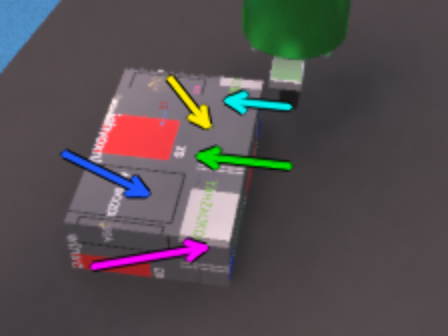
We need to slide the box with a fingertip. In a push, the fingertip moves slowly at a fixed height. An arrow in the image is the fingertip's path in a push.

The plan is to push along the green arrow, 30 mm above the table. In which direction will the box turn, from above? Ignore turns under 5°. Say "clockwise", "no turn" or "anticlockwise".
no turn
